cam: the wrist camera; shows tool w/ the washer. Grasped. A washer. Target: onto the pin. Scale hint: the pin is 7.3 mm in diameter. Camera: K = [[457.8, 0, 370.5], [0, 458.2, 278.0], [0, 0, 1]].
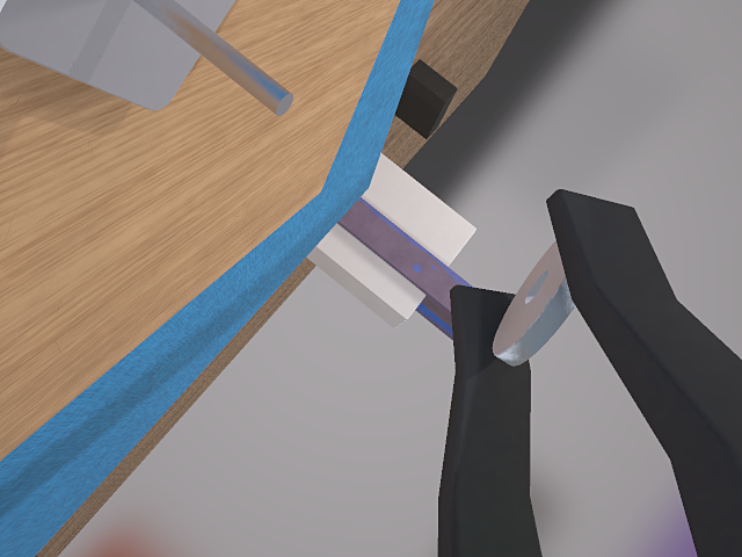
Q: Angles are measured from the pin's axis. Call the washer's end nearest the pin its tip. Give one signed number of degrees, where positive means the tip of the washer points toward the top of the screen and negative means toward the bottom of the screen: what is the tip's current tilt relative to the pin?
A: -7

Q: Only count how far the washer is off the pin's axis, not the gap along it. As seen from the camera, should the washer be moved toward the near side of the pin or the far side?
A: near

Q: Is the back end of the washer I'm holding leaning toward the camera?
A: Yes.

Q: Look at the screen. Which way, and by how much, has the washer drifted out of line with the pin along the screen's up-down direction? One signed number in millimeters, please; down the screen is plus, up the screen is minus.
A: -3.7 mm

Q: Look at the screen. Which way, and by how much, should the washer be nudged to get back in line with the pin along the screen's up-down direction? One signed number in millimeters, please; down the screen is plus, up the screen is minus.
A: +3.7 mm
